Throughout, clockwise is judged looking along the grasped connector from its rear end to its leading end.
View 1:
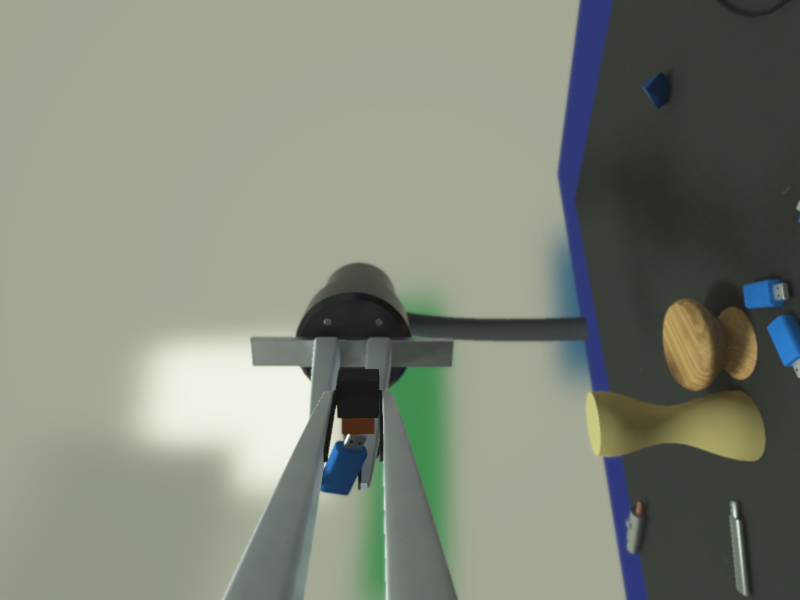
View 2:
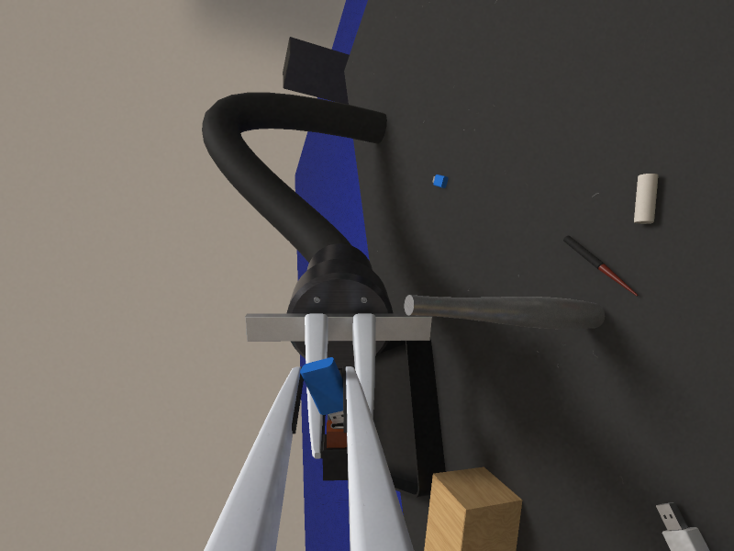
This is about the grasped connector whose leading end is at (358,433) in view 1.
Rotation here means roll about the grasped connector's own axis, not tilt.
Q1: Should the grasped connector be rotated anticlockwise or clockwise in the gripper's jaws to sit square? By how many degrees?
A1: Anticlockwise, 11 degrees

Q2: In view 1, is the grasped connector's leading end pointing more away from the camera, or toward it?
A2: Toward
